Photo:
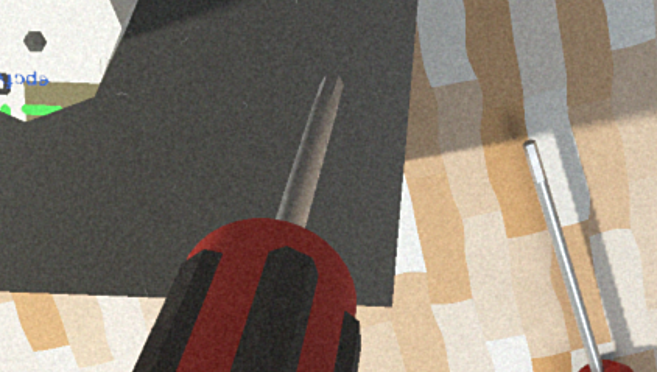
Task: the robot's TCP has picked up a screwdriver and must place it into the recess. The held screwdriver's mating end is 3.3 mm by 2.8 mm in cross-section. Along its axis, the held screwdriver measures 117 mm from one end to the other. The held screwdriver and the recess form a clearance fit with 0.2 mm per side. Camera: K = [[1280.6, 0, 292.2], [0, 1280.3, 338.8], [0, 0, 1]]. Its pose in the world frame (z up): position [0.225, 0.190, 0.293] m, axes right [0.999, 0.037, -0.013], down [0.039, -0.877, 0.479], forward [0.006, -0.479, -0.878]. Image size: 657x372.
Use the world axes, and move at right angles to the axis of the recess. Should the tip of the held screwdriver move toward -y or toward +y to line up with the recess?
+y

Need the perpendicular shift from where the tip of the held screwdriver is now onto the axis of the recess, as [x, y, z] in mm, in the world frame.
[-43.7, 1.4, 0.0]

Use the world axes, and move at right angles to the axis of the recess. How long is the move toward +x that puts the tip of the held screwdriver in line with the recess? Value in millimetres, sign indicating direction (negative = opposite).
-44

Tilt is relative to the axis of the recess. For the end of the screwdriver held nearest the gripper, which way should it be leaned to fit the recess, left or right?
right

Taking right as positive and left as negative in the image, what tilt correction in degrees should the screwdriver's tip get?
-6°

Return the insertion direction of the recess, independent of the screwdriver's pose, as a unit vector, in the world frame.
[0.00, 0.00, -1.00]
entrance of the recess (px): (35, 41)
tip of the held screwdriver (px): (332, 83)
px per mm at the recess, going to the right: 7.0
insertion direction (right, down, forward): [0.01, -0.48, 0.88]
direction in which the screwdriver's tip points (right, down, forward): [0.12, -0.47, 0.87]
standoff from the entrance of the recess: 10 mm
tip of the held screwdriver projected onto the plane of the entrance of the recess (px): (331, 63)
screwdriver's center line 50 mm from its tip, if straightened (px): (338, 225)
